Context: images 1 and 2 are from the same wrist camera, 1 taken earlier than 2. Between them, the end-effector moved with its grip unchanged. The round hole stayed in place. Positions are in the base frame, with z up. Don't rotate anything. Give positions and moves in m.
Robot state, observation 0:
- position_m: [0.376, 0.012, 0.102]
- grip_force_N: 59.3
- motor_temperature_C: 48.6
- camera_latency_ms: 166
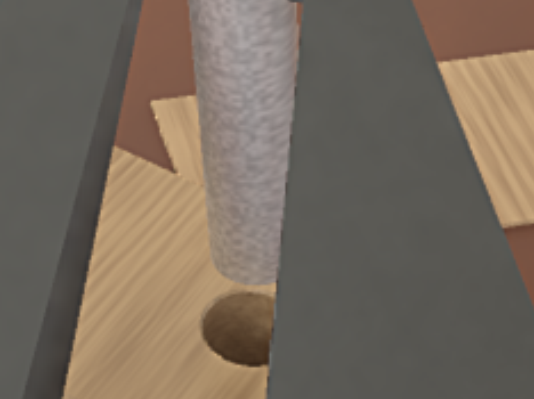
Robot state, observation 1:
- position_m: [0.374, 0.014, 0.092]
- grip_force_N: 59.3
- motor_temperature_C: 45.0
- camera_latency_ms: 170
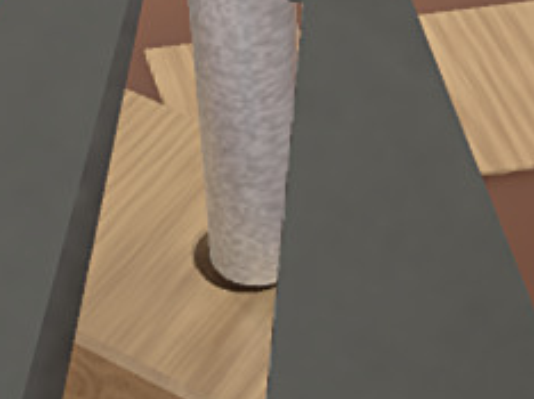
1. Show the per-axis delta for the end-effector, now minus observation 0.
[-0.002, 0.002, -0.010]
